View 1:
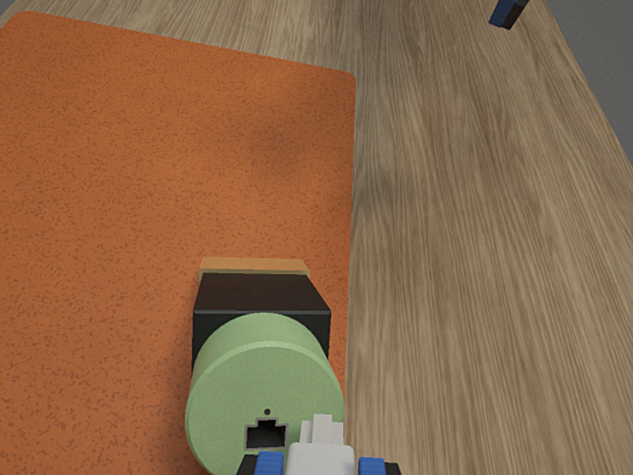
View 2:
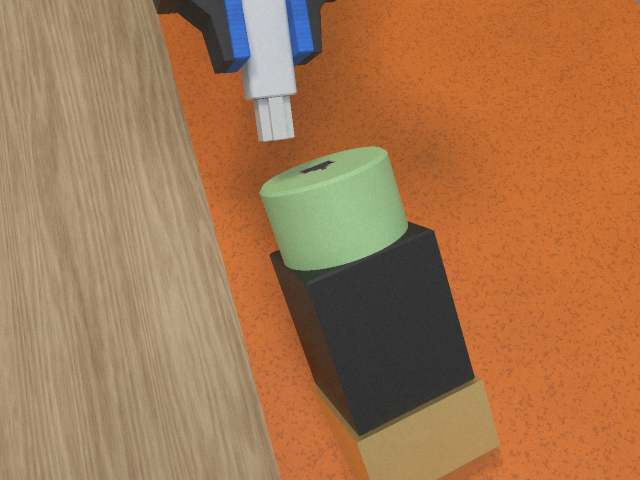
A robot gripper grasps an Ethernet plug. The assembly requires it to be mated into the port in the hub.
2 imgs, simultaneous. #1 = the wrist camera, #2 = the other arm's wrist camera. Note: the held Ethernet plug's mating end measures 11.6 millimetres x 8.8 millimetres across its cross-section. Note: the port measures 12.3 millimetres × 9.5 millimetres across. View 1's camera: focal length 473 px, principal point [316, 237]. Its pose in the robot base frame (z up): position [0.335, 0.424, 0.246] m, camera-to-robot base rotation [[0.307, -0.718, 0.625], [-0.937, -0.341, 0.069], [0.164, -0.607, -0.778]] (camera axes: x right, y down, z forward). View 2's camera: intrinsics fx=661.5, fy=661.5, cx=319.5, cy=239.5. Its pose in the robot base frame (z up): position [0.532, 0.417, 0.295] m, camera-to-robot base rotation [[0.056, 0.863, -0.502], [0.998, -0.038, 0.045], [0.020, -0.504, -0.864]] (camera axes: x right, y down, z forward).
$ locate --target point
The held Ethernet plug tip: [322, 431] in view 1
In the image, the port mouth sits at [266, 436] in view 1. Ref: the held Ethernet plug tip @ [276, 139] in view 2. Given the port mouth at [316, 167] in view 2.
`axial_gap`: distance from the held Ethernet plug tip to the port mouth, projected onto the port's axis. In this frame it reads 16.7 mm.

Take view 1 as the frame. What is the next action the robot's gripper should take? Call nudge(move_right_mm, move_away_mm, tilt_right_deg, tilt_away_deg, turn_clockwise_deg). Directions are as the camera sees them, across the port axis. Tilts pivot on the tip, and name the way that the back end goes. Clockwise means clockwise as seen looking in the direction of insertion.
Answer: nudge(-16.7, 6.9, 12, 2, 1)
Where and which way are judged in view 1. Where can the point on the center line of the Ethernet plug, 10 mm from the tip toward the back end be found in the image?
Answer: [321, 452]
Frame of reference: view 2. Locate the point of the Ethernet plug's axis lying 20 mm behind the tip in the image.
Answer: [269, 83]
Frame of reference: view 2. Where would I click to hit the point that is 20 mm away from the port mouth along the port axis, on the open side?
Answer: [300, 117]
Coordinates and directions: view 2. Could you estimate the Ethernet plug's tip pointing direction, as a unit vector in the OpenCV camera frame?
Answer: [0.12, 0.97, 0.20]
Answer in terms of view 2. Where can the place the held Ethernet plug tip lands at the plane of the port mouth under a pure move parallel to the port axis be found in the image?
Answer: [291, 183]
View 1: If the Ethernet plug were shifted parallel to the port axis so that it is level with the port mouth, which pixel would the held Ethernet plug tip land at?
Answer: [312, 403]
